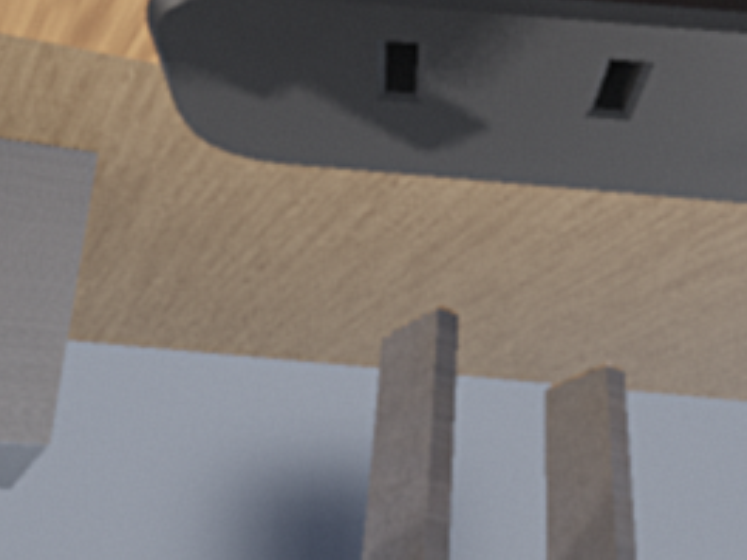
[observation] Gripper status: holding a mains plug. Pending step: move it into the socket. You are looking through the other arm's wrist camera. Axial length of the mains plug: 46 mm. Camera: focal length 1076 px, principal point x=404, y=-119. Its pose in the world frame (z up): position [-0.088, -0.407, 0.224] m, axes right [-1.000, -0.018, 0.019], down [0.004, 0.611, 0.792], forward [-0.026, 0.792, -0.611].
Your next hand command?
Swing the mains plug's tail end 7° away from the camera, pivoting on its tip. Twist it 31° counterclockwise, as seen from its tail end. Move the mains plug 14.7 mm towards the camera. Then guide it straight in.

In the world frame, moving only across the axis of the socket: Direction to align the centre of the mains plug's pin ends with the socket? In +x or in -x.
+x

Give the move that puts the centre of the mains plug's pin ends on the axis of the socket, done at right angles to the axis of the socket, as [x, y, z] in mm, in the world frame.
[1.3, -14.6, 0.0]

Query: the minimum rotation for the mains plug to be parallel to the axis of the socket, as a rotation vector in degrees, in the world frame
[-7, 0, 1]

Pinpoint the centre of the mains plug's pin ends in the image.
x=504, y=349

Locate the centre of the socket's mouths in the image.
x=508, y=82

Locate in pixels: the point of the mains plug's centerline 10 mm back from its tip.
x=502, y=529

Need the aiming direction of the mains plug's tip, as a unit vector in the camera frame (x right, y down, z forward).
[0.08, -0.72, 0.69]

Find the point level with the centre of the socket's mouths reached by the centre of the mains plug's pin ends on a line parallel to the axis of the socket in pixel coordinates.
x=508, y=179

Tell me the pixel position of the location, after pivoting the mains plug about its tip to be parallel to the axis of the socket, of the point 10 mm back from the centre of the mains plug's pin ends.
x=499, y=533

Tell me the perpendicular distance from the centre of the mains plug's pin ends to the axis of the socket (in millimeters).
14.7 mm
